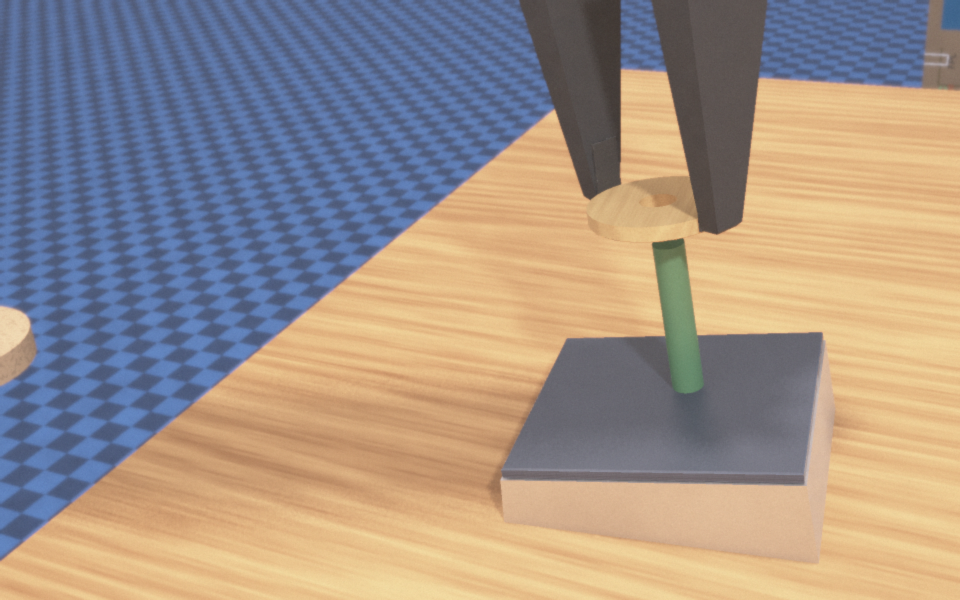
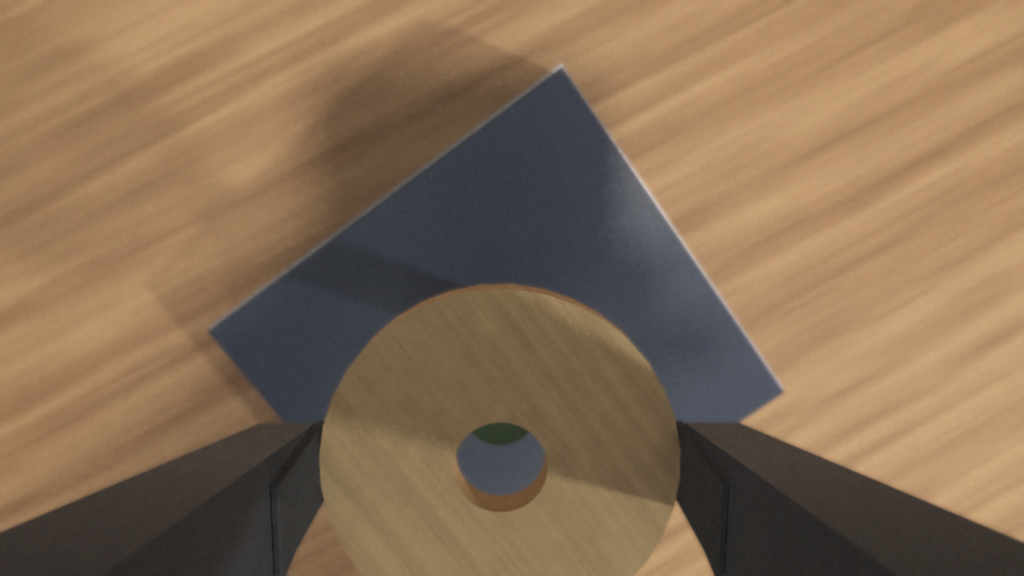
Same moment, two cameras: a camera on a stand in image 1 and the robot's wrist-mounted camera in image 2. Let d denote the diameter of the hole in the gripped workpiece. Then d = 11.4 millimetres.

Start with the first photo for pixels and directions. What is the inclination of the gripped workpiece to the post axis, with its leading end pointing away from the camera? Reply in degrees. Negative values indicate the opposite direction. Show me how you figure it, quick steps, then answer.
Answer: If it were straight, the gripped workpiece would be seen about 68° from end-on
It's seen about 70° from end-on
Its tail end leans 70 - 68 = 2° further from the camera, so its leading end points nearer to the camera
Answer: -2
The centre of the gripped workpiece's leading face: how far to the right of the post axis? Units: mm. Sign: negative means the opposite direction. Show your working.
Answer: Leading end at (659, 215), post at (668, 242)
Gap along the axis ≈ 9.9 mm
Pushed straight on, it lands at (663, 244)
Its miss has a component of 4.6 px to the left
Scale that way ≈ 3.29 px/mm
Offset = 4.6 / 3.29 = 1.4 mm
Answer: -1.4
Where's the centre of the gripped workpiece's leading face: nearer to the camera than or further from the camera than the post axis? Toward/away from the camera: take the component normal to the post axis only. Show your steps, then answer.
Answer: The first photo: leading end at (659, 215), post at (668, 242)
The second photo: leading end at (500, 453), post at (500, 411)
Let g be the gap along the axis, d the offset away from the first photo's camera, and s the offset to the right in the first photo
s ≈ -1.4 mm
In the first photo it looks 8.6 mm out along the axis: 0.92 g + 0.4 d = 8.6
In the second photo it looks 5.3 mm out along the axis: 0.35 g - 0.61 d - 0.71 s = 5.3
Solving: g = 9.9 mm, d = -1.4 mm
Answer: Nearer
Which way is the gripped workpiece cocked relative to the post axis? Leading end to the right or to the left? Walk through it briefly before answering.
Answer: Leading end at (659, 215)
10 mm back along its center line: (656, 184)
If it were straight, that would be at (655, 184)
The difference has a component of 1.2 px to the right
At about 3.36 px/mm, that's 1.2 / 3.36 = 0.4 mm
Its tail end leans asin(0.4 / 10) = 2° that way, so its leading end points to the left
Answer: Left
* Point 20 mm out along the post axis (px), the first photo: (659, 182)
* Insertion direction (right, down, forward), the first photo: [0.19, 0.89, 0.42]
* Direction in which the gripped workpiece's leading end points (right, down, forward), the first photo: [0.16, 0.91, 0.39]
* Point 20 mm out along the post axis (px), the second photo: (500, 474)
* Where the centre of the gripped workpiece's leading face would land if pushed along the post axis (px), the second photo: (500, 423)
